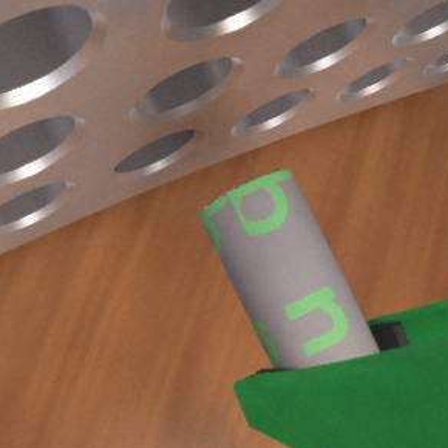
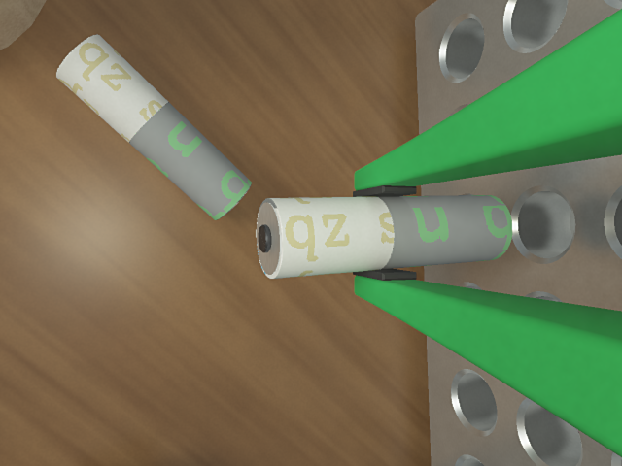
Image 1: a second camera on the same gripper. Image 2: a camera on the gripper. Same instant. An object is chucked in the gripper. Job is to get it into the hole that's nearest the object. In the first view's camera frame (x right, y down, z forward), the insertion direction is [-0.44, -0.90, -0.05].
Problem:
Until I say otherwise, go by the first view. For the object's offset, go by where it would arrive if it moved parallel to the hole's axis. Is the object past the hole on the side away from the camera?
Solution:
No
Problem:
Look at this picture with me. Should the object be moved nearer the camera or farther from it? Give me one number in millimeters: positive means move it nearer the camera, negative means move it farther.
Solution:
-1.7 mm
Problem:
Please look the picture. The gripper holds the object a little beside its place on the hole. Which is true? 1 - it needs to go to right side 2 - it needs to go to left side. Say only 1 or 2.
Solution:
2
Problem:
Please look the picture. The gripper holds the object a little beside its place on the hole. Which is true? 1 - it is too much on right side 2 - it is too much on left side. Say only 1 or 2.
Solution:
1
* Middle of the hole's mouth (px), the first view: (187, 92)
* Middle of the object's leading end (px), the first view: (243, 192)
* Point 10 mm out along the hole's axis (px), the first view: (211, 138)
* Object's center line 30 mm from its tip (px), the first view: (319, 344)
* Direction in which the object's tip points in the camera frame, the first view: [-0.44, -0.90, -0.05]
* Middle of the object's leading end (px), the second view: (488, 227)
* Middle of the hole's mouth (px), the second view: (540, 224)
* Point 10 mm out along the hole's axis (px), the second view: (515, 226)
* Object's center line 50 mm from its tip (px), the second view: (327, 235)
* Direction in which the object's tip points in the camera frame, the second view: [0.91, -0.04, 0.40]
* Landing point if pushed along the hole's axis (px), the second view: (545, 224)
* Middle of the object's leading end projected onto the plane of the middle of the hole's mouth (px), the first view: (189, 88)
